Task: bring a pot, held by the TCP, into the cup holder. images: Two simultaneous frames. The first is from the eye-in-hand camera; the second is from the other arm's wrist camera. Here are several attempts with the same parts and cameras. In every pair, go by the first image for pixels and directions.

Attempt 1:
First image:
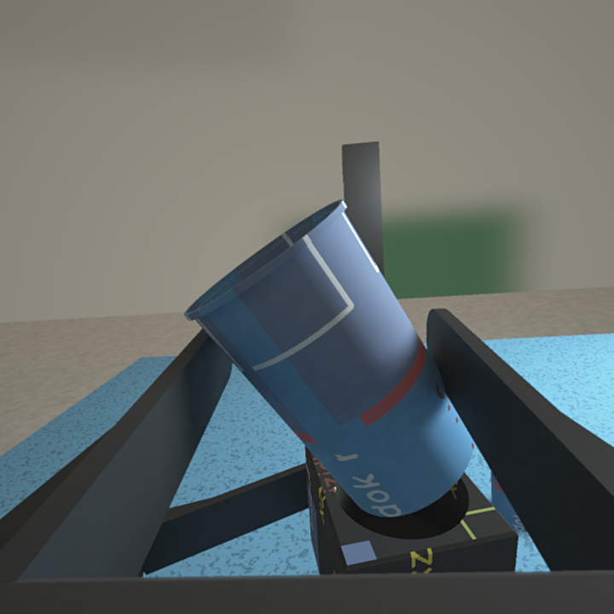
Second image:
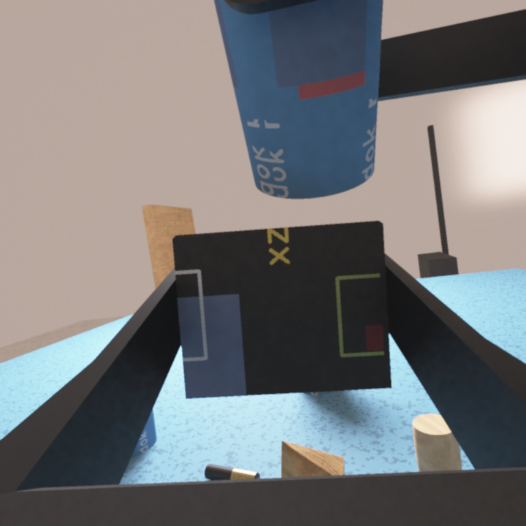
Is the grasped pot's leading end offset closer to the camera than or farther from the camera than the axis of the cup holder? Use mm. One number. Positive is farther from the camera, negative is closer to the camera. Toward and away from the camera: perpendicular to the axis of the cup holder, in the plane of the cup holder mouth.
-10.7

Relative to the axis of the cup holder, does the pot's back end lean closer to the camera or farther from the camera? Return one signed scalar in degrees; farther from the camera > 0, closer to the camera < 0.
-9

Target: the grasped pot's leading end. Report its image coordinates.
[407, 454]

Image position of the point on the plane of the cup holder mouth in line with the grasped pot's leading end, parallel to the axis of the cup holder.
[407, 508]

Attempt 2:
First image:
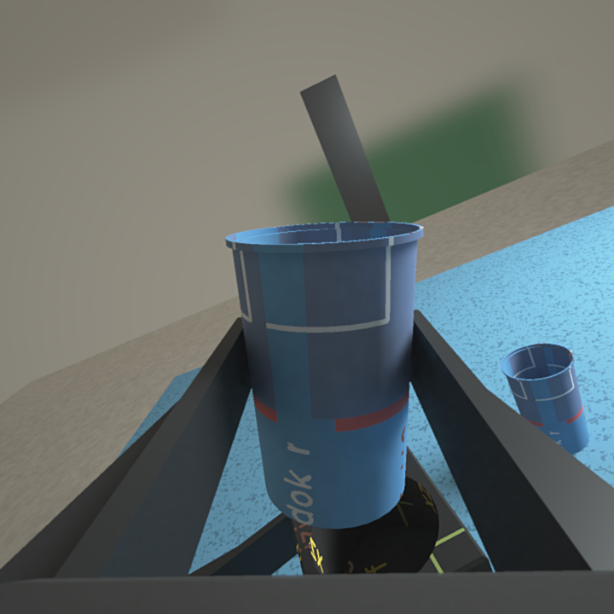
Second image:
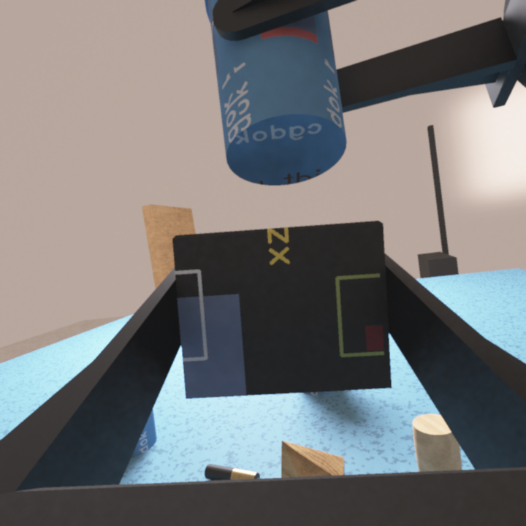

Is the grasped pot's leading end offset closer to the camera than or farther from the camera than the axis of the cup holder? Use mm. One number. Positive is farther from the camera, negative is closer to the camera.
-0.4

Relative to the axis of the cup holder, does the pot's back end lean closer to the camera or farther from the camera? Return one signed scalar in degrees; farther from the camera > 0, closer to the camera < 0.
2

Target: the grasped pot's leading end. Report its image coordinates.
[334, 475]

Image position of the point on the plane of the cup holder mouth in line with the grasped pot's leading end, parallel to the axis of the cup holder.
[362, 531]

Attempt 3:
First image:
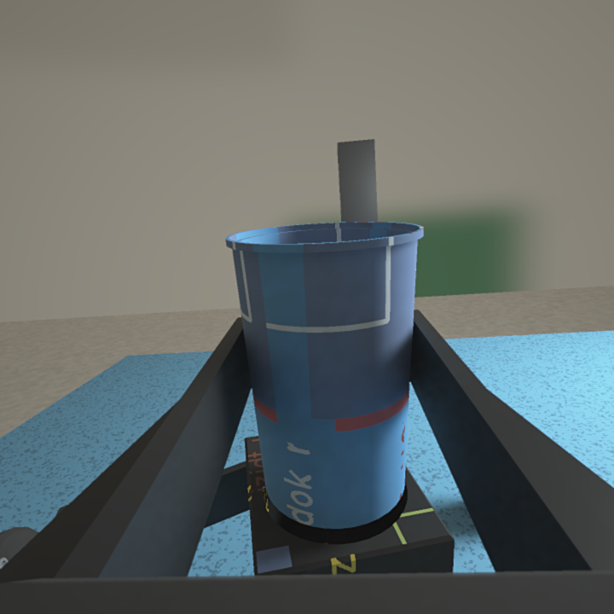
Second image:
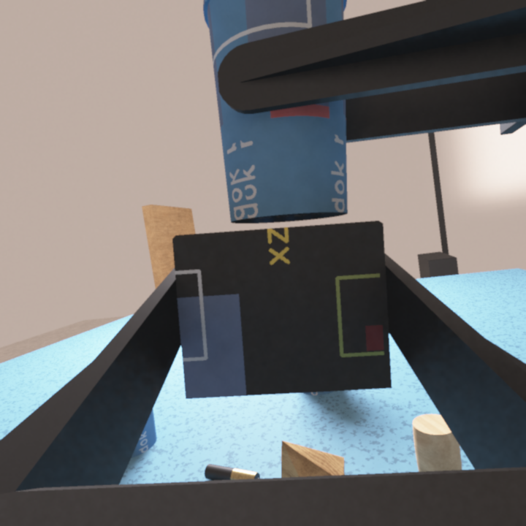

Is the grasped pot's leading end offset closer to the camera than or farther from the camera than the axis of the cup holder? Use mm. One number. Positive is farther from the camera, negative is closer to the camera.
0.0

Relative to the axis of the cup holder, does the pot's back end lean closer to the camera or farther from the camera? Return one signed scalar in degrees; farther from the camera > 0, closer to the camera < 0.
0

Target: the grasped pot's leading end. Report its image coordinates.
[334, 475]

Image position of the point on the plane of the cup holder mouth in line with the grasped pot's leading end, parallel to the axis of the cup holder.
[334, 486]
